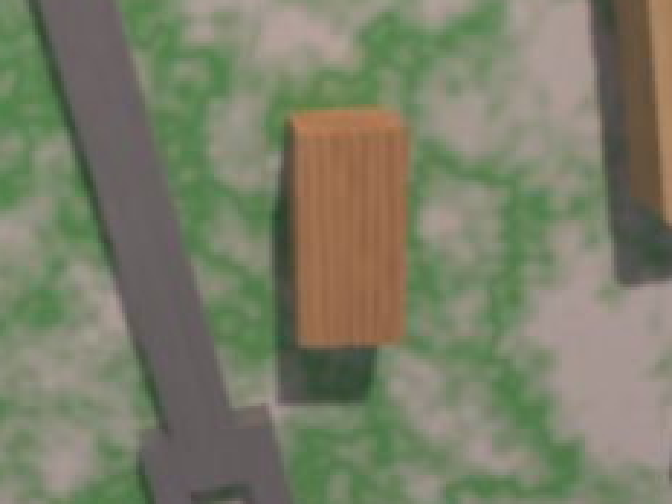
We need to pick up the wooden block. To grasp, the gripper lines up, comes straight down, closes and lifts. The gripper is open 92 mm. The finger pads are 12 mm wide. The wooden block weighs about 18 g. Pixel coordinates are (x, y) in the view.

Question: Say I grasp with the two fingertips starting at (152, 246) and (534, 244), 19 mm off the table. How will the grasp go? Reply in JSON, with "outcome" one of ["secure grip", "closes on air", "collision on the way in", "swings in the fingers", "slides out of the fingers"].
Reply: {"outcome": "secure grip"}
